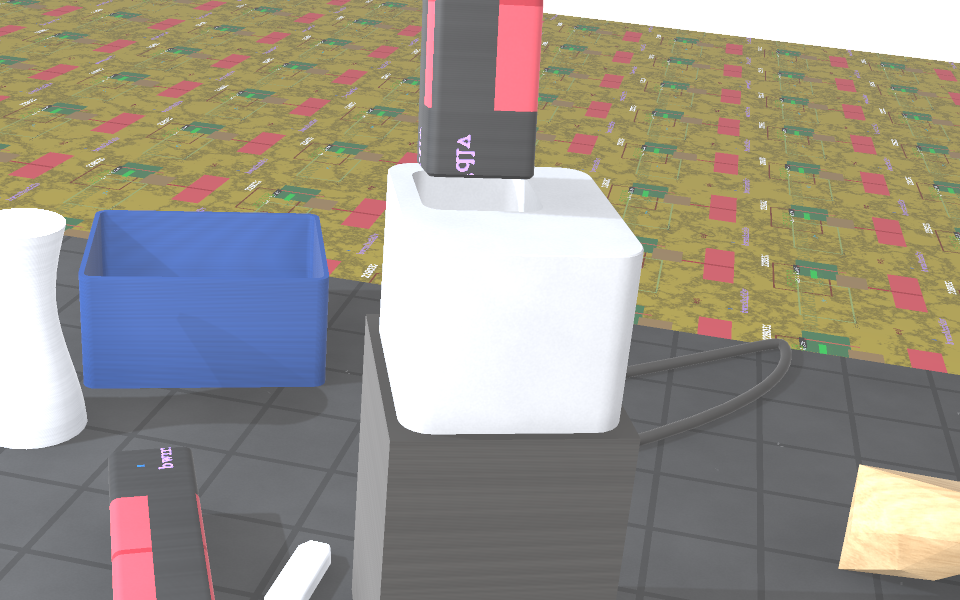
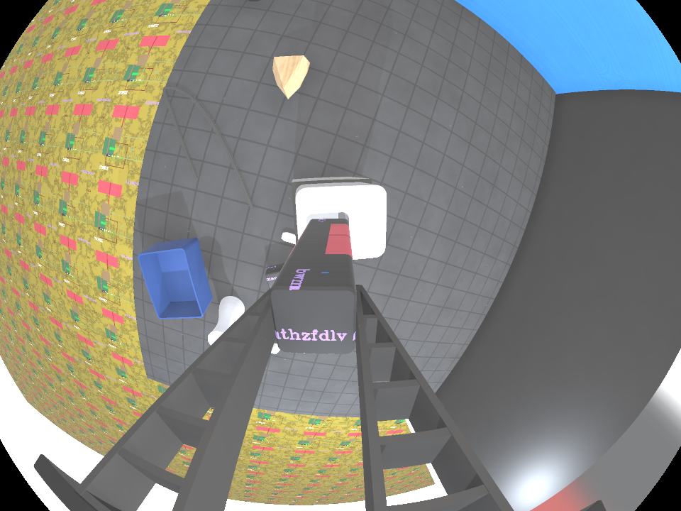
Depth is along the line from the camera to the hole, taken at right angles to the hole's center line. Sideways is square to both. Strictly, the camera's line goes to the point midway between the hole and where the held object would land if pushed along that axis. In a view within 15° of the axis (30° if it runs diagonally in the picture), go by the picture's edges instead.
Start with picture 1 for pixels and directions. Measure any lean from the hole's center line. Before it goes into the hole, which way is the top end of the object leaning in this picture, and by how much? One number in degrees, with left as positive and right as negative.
2°
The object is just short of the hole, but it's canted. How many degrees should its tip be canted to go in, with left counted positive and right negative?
+2°
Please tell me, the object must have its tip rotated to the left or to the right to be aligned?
To the left.
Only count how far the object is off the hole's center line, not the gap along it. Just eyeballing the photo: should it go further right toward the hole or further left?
It should go further right.
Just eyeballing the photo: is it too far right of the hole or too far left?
It's too far left.
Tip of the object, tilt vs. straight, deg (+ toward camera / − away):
10°
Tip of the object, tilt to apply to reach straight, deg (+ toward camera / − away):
-10°
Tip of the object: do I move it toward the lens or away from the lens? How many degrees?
Away from the lens, 10°
